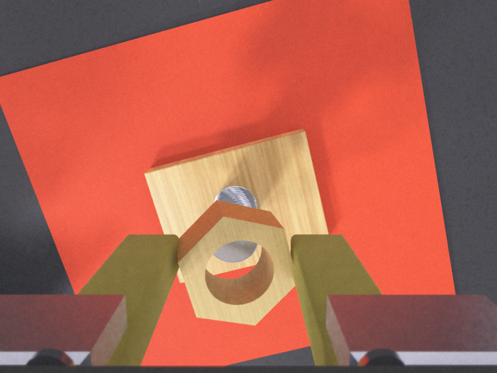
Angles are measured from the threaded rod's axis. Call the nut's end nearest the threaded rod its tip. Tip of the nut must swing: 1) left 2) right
2
